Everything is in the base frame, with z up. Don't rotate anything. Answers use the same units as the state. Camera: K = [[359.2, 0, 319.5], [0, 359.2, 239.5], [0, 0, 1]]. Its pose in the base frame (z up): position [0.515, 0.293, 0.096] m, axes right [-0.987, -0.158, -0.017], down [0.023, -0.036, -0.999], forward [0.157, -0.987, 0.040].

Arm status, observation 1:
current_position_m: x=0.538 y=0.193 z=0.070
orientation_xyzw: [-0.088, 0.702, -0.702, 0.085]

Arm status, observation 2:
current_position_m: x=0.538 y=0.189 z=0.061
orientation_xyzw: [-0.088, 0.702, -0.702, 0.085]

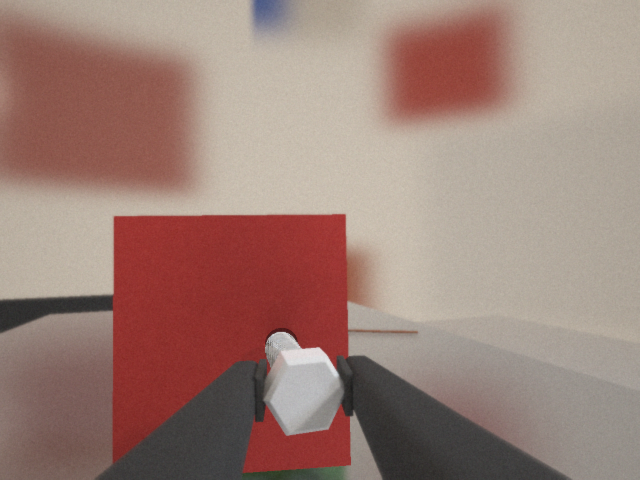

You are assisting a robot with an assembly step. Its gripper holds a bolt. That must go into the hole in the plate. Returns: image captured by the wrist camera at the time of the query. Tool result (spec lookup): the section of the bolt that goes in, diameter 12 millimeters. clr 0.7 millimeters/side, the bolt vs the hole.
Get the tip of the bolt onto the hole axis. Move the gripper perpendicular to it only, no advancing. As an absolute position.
x=0.538 y=0.189 z=0.060
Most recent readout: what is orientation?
[-0.088, 0.702, -0.702, 0.085]
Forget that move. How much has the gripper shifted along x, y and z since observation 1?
x=0.000 y=-0.004 z=-0.009
